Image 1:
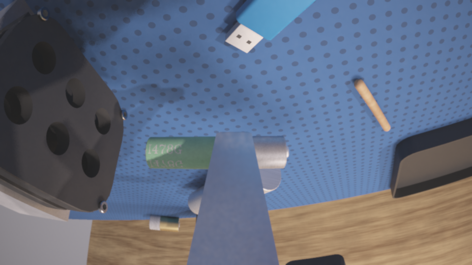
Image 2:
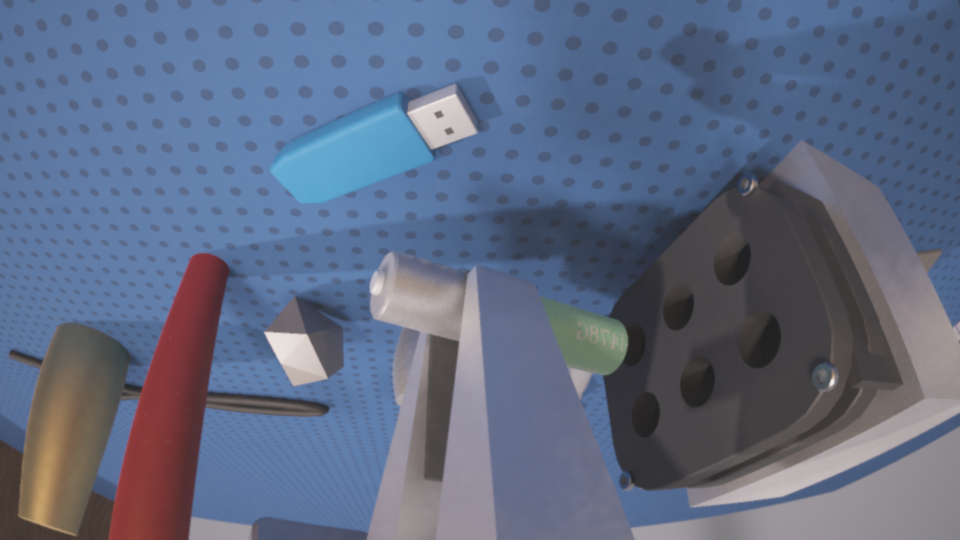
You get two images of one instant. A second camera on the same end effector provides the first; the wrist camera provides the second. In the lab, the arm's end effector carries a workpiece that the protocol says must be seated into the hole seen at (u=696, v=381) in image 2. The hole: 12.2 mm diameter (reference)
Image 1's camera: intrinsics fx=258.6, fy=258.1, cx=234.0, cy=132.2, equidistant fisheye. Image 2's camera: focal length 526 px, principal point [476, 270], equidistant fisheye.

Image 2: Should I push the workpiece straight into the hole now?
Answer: No. Tilt the workpiece's back end 5° down in the image and 8° away from the camera, pivoting on its tip. Shift the workpiece 0.49 cm down in the image and 1.15 cm away from the camera. Then guide it straight in.

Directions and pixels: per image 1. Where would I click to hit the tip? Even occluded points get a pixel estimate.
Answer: [150, 152]

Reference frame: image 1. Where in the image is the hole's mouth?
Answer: [58, 138]

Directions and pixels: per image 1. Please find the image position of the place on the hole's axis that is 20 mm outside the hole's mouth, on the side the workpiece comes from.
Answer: [97, 133]

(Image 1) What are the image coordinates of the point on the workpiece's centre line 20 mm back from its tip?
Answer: [209, 152]

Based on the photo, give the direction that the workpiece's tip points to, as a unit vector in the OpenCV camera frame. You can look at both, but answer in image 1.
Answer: [-1.00, 0.01, 0.01]

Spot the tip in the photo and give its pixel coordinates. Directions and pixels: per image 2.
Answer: [609, 347]

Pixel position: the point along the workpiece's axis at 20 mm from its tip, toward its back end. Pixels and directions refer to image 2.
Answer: [519, 322]

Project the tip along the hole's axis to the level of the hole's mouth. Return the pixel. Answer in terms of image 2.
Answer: [733, 364]

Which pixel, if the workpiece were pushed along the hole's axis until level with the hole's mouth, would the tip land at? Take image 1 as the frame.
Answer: [77, 157]
